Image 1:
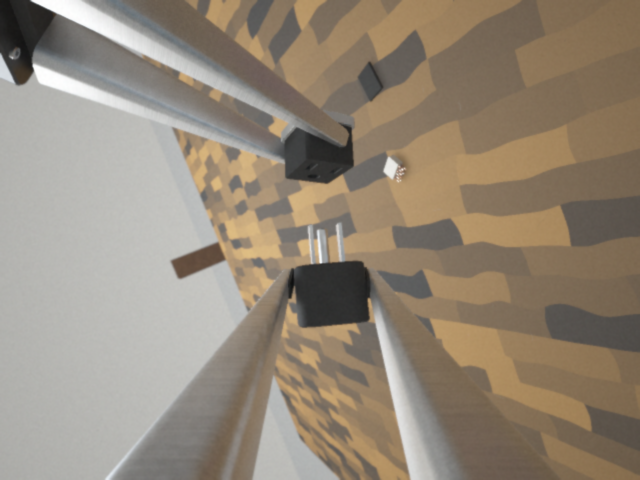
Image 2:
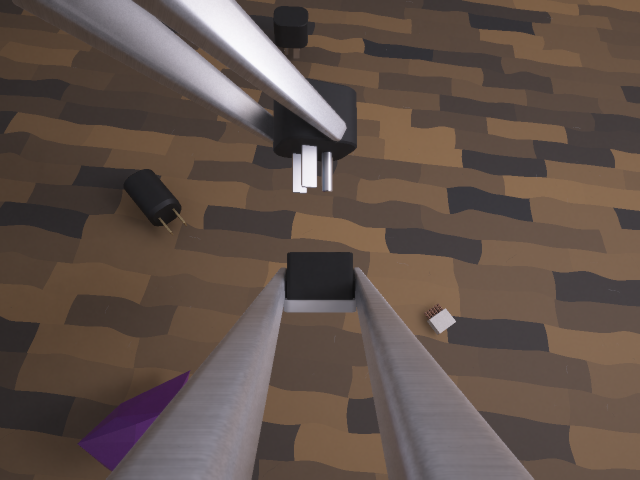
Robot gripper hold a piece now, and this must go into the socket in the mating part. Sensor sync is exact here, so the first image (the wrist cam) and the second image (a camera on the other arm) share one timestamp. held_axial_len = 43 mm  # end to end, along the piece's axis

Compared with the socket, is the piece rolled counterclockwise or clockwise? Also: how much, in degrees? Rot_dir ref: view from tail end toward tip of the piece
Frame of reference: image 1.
22° counterclockwise

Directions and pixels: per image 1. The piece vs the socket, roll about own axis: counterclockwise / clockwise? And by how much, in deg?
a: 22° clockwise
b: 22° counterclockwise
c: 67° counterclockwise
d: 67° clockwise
b

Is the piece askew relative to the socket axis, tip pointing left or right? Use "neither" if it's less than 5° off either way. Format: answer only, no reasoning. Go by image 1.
neither

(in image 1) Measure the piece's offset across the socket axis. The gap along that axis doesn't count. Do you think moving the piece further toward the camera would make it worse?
Yes
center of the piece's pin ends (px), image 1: [323, 226]
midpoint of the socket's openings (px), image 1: [318, 172]
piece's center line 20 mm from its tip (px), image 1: [327, 270]
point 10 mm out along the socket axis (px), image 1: [319, 192]
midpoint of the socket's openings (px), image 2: [319, 252]
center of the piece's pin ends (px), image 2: [314, 191]
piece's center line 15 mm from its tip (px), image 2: [314, 158]
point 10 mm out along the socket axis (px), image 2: [319, 229]
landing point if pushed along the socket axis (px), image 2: [314, 252]
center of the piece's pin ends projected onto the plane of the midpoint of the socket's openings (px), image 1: [321, 171]
